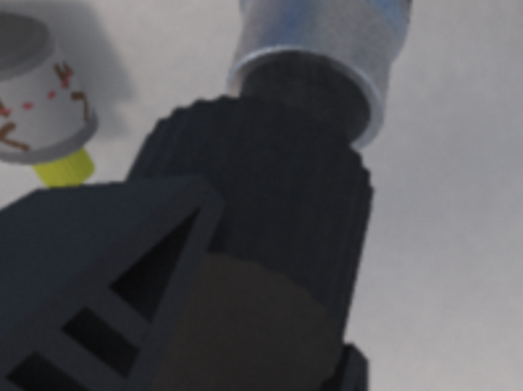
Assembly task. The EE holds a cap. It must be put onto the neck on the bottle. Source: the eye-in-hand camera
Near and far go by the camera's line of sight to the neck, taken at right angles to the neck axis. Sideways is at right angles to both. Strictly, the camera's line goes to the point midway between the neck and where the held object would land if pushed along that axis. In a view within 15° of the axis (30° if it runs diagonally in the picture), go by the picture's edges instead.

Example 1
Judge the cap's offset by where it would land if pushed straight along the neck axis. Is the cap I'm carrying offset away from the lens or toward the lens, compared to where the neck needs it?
It's offset away from the lens.
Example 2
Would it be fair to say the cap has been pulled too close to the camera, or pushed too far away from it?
pushed
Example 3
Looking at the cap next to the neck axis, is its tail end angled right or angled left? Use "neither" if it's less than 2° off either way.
Left
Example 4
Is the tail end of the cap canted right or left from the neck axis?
Left
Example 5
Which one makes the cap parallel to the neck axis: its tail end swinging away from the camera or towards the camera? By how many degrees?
Away, 3°
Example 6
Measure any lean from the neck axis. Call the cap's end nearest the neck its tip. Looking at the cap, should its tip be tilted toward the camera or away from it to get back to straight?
toward
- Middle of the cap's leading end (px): (262, 181)
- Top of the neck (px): (306, 107)
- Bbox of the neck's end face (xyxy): [224, 47, 384, 160]
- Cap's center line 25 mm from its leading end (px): (212, 323)
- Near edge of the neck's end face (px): (319, 51)
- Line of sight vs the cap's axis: 41°
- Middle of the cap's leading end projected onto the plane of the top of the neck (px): (277, 115)
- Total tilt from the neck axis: 5°
